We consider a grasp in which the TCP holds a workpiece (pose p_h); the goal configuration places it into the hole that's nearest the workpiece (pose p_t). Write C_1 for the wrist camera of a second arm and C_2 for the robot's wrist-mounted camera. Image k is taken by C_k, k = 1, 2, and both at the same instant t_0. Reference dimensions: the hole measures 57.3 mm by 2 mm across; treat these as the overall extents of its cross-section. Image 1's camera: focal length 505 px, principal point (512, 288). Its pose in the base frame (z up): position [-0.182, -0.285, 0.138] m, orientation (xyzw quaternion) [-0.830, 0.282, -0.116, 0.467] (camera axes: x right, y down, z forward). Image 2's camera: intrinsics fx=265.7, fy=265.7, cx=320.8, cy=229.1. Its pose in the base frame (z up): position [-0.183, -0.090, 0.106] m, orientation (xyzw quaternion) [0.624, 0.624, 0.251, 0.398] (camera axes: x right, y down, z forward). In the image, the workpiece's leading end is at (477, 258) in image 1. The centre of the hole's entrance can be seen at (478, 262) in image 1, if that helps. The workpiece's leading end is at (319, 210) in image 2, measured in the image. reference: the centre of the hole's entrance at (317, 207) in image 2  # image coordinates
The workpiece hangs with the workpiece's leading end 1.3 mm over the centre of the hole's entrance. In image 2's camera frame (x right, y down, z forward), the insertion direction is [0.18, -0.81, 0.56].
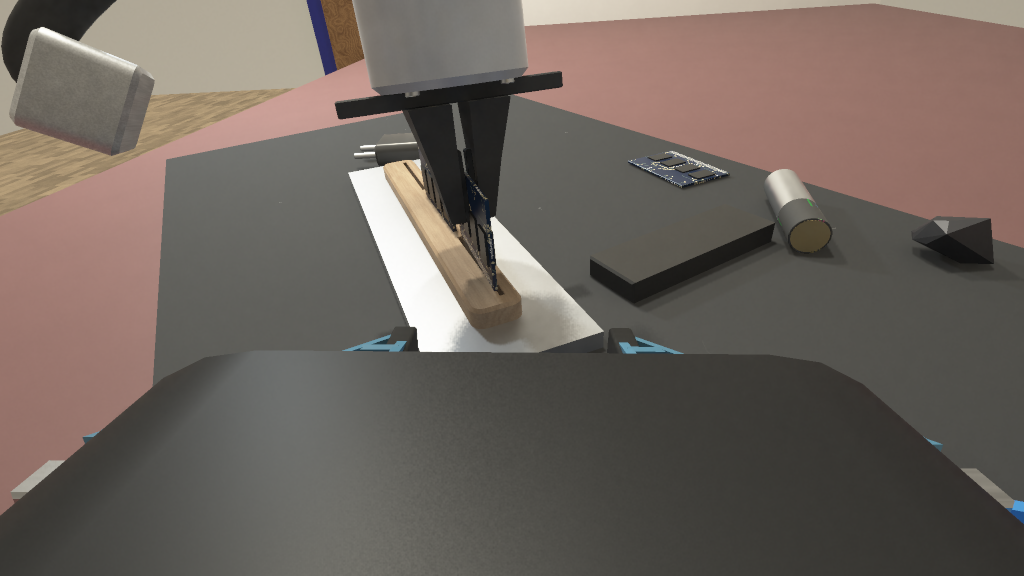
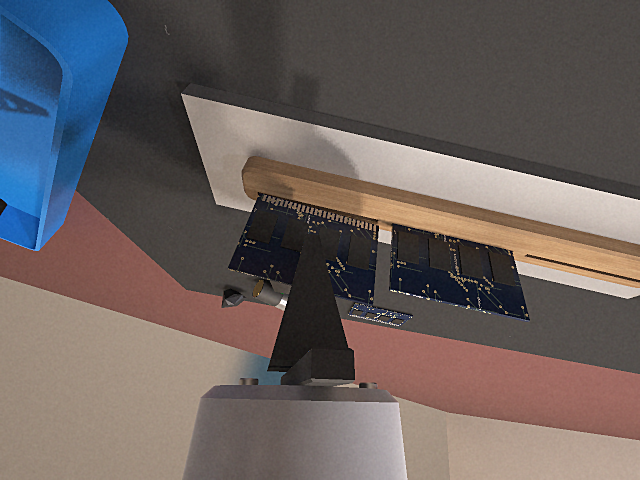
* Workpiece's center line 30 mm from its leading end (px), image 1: (469, 194)
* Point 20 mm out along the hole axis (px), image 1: (473, 220)
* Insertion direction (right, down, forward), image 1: [0.07, 0.84, 0.54]
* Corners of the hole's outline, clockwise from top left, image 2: (258, 192), (377, 219), (376, 222), (258, 195)
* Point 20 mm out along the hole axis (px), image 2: (308, 243)
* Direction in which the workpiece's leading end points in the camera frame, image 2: [0.18, -0.81, 0.56]
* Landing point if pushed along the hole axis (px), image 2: (320, 208)
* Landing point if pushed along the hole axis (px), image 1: (477, 261)
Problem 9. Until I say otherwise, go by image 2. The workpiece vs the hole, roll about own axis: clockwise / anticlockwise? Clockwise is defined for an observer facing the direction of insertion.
Clockwise
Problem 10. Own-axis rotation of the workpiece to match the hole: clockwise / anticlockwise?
Anticlockwise
